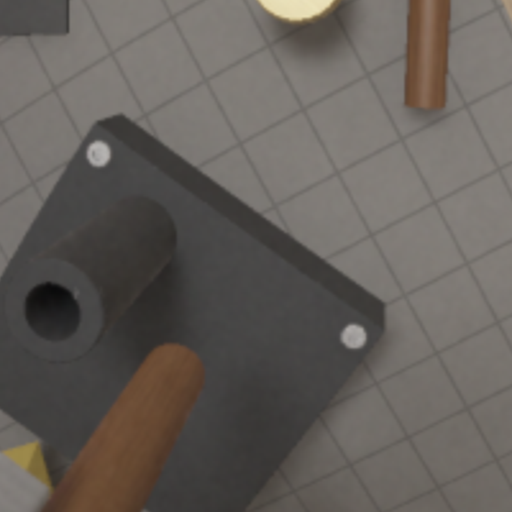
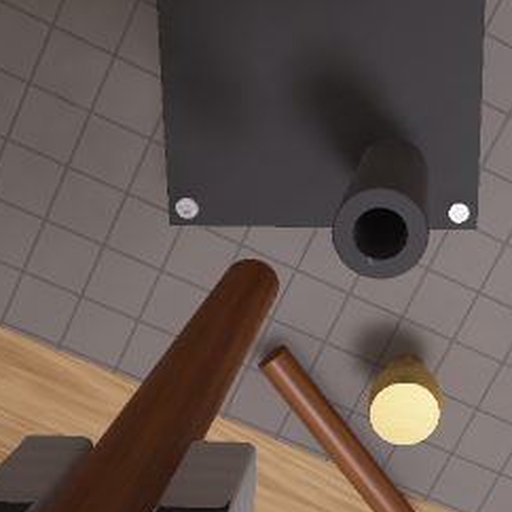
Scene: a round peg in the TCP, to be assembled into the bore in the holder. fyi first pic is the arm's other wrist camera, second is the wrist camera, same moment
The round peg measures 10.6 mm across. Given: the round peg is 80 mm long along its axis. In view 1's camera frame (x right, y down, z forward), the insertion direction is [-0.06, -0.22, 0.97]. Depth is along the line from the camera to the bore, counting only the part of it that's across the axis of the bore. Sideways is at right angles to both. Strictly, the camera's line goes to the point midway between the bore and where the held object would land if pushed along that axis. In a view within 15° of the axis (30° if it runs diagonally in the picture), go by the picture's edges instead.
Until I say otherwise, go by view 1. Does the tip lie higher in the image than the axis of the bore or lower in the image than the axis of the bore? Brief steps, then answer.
Tip at (174, 373), bore at (52, 312)
Gap along the axis ≈ 8.3 mm
Pushed straight in, it lands at (184, 356)
Its miss has a component of 43.6 px toward the bottom of the picture
Scale that way ≈ 5.4 px/mm
Offset = 43.6 / 5.4 = 8.1 mm
Answer: Lower
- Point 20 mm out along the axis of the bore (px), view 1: (10, 350)
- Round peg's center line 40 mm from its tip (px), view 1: (107, 486)
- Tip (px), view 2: (251, 285)
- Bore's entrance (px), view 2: (380, 233)
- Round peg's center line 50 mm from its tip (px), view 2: (164, 424)
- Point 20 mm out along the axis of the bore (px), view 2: (373, 266)
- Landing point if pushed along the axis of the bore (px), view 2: (260, 270)
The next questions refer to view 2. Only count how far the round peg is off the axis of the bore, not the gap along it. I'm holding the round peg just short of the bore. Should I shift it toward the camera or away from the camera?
I should shift it toward the camera.
